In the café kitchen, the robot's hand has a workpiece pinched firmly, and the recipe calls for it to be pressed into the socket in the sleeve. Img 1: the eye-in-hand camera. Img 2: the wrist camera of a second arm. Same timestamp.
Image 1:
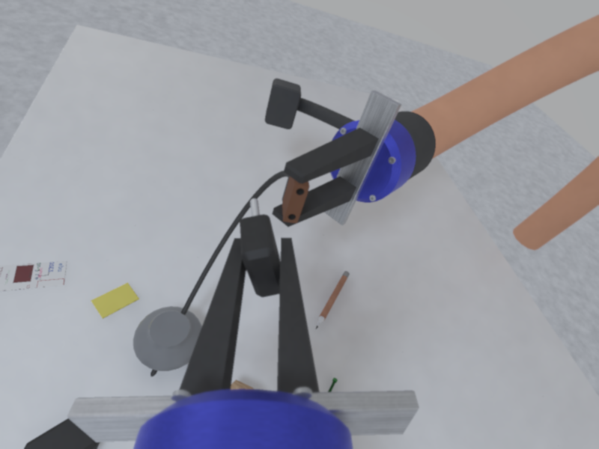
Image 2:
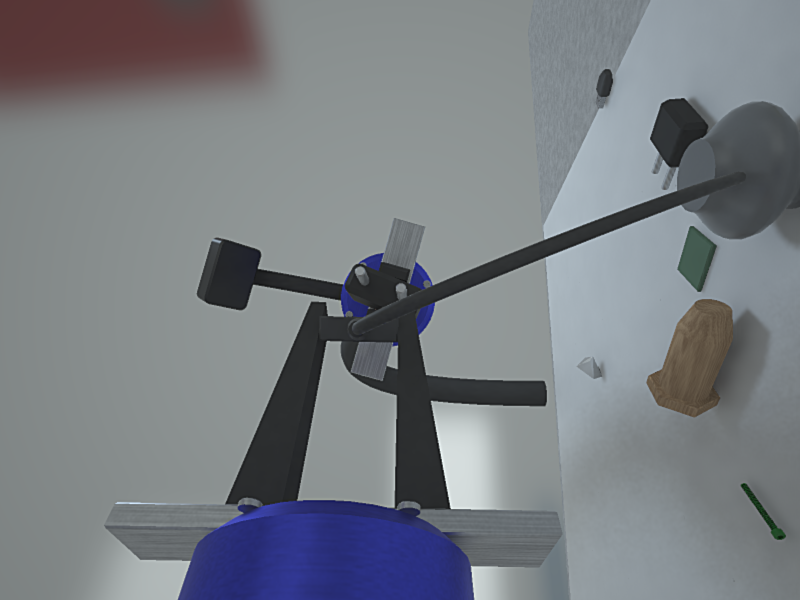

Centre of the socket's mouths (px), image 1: [295, 204]
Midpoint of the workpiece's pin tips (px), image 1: [257, 213]
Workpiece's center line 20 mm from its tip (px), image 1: [260, 238]
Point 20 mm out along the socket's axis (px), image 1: [298, 227]
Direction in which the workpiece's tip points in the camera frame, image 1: [-0.17, -0.71, 0.68]
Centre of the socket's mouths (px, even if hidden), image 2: [363, 329]
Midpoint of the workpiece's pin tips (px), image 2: [380, 279]
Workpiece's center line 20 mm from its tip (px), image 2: [383, 289]
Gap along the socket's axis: 6.2 mm
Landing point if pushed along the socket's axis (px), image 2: [379, 277]
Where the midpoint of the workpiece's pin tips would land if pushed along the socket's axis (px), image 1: [257, 206]
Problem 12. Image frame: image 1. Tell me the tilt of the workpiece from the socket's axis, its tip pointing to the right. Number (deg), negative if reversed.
-5
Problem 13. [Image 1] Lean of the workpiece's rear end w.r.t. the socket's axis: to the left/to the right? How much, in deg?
5° right
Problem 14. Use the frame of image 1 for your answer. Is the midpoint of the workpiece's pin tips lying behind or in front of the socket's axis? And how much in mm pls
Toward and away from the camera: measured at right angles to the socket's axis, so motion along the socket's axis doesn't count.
0.6 mm behind
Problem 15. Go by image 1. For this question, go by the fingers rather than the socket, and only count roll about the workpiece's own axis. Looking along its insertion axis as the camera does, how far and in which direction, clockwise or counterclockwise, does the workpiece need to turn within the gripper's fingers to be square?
It needs to turn 7° clockwise in the fingers.
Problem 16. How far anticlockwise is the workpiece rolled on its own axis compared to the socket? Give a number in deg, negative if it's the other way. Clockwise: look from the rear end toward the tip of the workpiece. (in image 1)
22
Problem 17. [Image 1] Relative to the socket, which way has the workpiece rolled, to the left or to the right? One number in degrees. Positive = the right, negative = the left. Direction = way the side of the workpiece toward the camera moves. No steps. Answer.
-22
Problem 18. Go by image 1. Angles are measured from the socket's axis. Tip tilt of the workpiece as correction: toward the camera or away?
As correction, the tip should be tilted 4° away from the camera.
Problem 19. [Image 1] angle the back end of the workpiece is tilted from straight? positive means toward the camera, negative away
-4°
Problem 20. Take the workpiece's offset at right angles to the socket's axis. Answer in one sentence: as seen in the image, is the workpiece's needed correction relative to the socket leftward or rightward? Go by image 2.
Its needed correction is leftward.
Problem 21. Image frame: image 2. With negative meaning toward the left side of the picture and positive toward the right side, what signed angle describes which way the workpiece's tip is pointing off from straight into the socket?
-2°
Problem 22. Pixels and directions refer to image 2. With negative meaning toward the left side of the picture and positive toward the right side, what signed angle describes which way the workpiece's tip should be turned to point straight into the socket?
+2°
